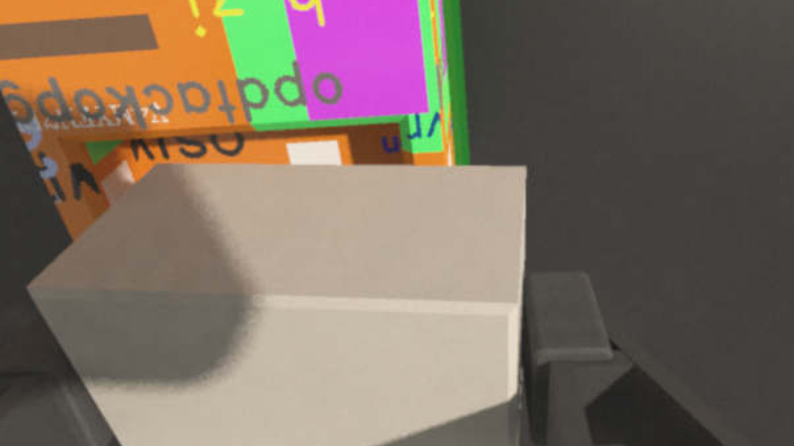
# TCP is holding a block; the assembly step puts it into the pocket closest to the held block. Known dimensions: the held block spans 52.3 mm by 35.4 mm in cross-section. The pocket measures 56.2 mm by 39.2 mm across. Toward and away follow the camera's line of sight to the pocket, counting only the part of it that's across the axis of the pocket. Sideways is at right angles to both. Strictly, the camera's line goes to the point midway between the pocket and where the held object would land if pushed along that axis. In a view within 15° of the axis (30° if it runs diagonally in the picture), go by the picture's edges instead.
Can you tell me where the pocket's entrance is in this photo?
x=262, y=235

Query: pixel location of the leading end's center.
x=355, y=264

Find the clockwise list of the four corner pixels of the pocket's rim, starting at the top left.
x=72, y=146, x=397, y=126, x=422, y=311, x=152, y=324

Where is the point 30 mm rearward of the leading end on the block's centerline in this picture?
x=294, y=414

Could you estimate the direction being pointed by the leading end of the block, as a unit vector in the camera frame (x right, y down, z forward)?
[0.11, -0.61, 0.78]

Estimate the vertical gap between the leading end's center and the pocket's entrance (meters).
0.0195 m

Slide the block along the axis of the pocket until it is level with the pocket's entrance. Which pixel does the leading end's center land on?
x=371, y=205

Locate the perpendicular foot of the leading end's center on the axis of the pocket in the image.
x=230, y=297

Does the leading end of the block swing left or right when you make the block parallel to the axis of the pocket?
Left

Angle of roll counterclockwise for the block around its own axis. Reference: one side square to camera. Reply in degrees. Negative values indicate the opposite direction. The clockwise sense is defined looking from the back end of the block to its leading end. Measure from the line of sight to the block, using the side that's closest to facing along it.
+26

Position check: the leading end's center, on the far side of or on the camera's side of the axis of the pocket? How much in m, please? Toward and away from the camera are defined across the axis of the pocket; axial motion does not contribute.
Camera's side, 0.0150 m

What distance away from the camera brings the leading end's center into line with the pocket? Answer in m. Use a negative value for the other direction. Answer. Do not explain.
+0.0150

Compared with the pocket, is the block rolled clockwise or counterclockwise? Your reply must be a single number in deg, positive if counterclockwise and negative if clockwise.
-1

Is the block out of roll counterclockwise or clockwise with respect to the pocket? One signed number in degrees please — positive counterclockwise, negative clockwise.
-1

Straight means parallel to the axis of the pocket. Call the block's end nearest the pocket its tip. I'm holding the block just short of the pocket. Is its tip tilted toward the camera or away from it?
Toward the camera.

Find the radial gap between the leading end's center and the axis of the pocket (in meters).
0.0220 m

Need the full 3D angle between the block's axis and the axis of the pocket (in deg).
7°
